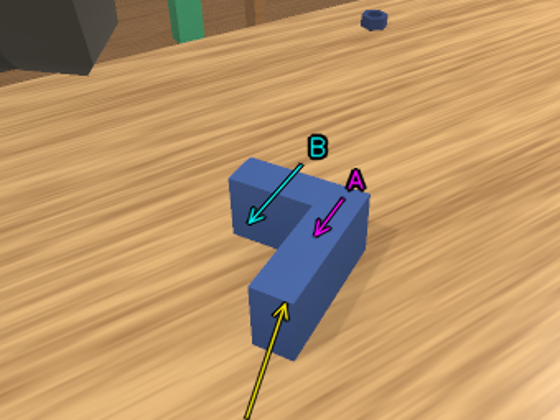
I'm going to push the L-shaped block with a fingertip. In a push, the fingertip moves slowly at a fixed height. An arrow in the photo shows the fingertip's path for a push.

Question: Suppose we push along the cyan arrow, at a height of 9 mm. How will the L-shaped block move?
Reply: It slides, and turns counterclockwise by about 30° (seen from above).
